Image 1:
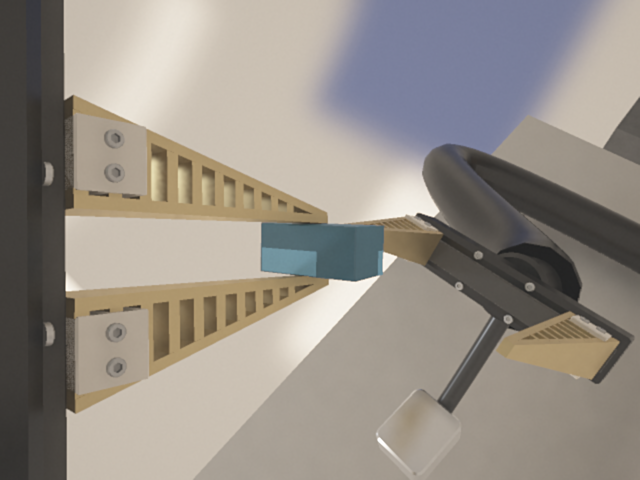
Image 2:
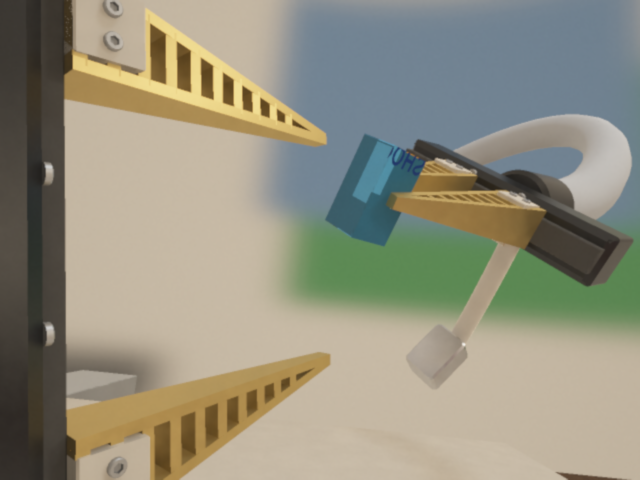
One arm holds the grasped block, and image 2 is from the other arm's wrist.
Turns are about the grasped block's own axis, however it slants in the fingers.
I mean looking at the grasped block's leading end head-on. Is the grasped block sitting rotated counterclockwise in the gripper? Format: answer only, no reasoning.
Yes

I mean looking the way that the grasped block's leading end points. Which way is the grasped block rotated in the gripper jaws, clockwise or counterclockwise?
Clockwise

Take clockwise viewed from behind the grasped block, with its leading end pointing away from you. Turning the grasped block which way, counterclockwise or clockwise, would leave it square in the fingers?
Counterclockwise

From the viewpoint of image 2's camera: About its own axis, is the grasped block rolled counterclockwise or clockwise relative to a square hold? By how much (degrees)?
Counterclockwise, 5 degrees
